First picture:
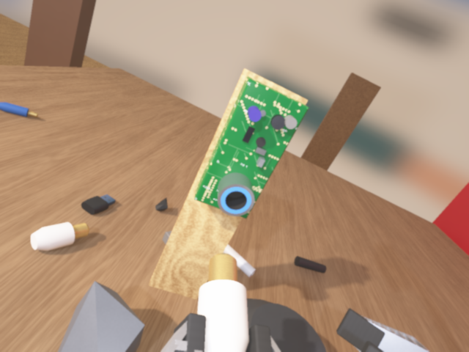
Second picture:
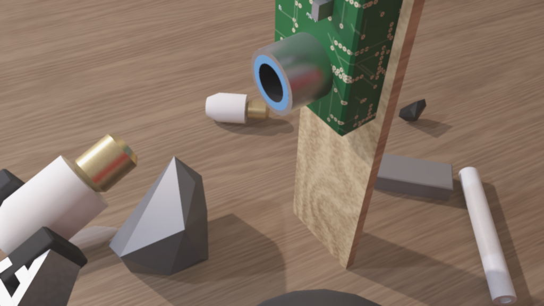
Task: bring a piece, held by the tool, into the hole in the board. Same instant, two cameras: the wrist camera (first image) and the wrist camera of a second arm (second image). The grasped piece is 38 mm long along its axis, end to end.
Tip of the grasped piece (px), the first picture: (223, 258)
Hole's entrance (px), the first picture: (236, 200)
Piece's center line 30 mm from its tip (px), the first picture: (222, 338)
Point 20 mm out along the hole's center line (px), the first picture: (237, 221)
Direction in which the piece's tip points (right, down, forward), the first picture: [-0.02, -0.67, 0.74]
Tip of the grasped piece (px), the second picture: (127, 145)
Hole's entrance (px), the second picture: (270, 83)
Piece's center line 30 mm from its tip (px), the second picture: (34, 223)
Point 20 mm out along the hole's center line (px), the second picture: (211, 109)
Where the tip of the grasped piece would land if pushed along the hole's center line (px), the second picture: (260, 86)
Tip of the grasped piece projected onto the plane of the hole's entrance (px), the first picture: (223, 204)
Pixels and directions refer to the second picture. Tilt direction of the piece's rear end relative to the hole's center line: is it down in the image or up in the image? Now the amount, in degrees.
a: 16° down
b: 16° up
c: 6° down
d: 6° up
a
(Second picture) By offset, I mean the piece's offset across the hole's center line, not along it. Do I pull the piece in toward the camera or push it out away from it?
Pull it in toward the camera, 7.5 mm.
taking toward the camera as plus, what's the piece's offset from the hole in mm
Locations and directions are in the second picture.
-7.5 mm
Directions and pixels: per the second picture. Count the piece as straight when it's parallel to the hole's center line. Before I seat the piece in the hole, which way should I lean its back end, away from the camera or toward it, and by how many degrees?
Toward the camera, by 7 degrees.
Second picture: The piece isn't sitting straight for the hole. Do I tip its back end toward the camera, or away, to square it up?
Toward
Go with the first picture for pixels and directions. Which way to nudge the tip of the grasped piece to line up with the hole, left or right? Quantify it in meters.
Right, 0.0072 m
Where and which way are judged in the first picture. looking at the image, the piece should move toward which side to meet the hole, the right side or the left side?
the right side
